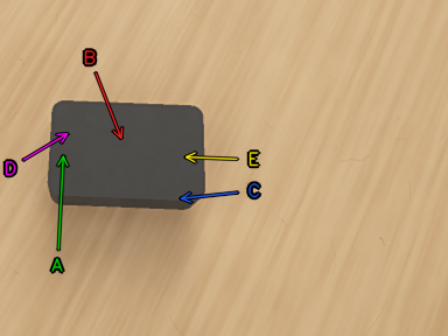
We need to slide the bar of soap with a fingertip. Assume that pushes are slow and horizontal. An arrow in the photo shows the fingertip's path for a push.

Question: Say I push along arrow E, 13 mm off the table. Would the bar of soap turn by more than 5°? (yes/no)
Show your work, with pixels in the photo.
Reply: The push goes from [237, 159] to [186, 157].
In the photo, it goes mostly left.
The center of mass is at [124, 156].
The push's line passes through the center of mass.
Pushing left, through the center of mass, slides it with almost no turn.
Answer: no
